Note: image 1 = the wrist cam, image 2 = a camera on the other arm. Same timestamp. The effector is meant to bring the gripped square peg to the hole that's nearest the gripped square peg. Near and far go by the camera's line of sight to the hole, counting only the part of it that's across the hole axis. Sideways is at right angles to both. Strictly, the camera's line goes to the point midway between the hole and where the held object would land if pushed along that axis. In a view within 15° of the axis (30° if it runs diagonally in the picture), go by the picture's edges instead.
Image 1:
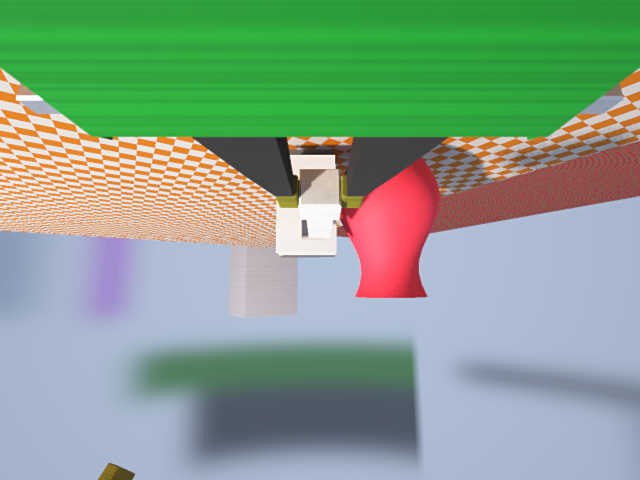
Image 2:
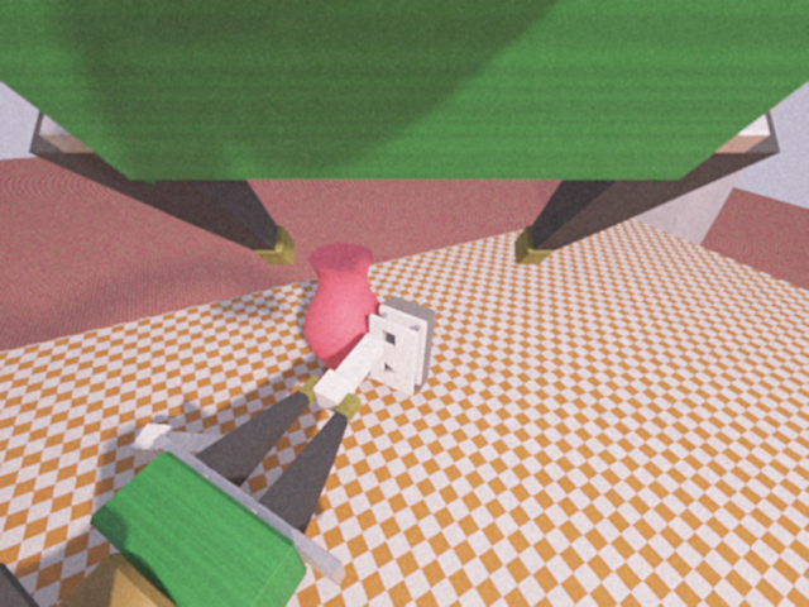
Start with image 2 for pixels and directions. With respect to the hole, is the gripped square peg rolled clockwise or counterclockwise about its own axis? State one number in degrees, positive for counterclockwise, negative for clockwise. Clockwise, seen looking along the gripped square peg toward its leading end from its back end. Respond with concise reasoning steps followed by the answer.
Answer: Across its leading end, its midline runs from (368,339) to (383,345)
Matched to the hole, that would run from (368,339) to (383,345)
So it's rolled about 0°
Answer: 0
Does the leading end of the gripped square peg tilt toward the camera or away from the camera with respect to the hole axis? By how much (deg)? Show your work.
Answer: If it were straight, the gripped square peg would be seen about 52° from end-on
It's seen about 58° from end-on
Its back end leans 58 - 52 = 6° away from the camera, so its leading end points toward the camera
Answer: 6 degrees toward
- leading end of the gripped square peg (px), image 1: (319,227)
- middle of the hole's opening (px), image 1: (312,229)
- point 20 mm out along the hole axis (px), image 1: (311,223)
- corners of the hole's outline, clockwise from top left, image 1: (301,218), (322,218), (322,239), (301,240)
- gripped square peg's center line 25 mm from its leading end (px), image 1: (319,214)
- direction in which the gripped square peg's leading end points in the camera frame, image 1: [0.00, 0.27, 0.96]
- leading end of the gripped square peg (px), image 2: (376,342)
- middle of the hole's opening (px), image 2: (387,338)
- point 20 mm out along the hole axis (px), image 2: (373,354)
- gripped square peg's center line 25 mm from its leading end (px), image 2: (357,365)
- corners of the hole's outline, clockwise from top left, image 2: (379,328), (395,335), (395,349), (379,342)
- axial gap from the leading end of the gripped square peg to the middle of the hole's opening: 8.7 mm
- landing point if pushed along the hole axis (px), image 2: (382,336)
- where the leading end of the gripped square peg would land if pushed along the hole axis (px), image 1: (319,230)
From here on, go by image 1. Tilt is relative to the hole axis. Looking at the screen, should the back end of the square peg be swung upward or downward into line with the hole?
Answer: downward
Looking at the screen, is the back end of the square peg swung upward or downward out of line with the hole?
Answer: upward
